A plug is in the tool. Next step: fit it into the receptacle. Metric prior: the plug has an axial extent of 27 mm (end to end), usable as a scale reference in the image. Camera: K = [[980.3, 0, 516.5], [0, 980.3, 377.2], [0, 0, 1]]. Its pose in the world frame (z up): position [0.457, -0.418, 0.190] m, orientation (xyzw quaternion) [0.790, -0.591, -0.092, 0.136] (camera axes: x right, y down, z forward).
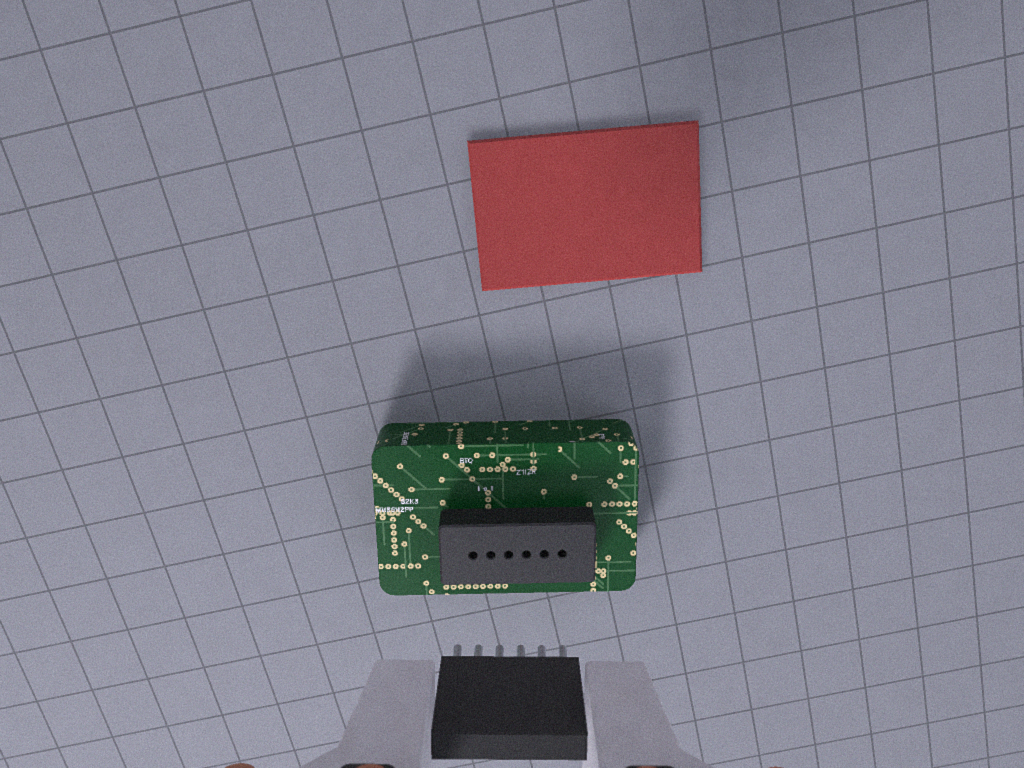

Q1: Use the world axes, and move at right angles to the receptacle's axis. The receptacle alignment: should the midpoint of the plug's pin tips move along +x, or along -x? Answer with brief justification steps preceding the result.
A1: Move right ≈ 1.8 mm, along [0.30, -0.95, 0.00]
Move to the far side ≈ -0.6 mm, along [-0.95, -0.30, 0.00]
x: 1.8 × 0.3 + -0.6 × -0.95 = 1.1 mm
Answer: +x
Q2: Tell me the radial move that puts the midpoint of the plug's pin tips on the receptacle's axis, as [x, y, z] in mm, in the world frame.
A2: [1.1, -1.5, 0.0]
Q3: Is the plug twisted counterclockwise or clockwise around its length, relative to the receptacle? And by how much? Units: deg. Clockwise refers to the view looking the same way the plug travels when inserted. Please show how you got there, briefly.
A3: Across its leading end, its midline runs from (454, 648) to (565, 648)
Matched to the receptacle, that would run from (454, 649) to (565, 647)
So it's rolled about 1° clockwise
Answer: Clockwise, 1°
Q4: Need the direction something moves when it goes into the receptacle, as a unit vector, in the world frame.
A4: [0.00, 0.00, -1.00]
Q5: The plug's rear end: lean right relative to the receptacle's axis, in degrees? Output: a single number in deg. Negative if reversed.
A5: -1
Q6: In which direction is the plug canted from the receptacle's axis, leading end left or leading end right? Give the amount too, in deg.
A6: Right, 1°
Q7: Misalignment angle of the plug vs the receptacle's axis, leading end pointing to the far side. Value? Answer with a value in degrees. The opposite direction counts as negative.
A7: 5
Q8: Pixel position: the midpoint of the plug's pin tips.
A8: (510, 648)
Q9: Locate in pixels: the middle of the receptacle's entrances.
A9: (517, 554)
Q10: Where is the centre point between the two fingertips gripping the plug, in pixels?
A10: (509, 717)
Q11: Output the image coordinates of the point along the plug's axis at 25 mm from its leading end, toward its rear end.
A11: (509, 738)
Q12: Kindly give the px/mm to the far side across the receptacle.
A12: 4.5
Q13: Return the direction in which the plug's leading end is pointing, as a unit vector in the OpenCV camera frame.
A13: [0.00, -0.24, 0.97]
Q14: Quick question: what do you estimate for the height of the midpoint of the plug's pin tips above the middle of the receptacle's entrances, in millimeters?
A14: 30.5 mm
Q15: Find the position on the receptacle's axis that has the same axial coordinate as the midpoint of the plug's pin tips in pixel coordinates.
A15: (520, 645)
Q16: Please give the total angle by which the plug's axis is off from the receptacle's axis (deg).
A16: 5°
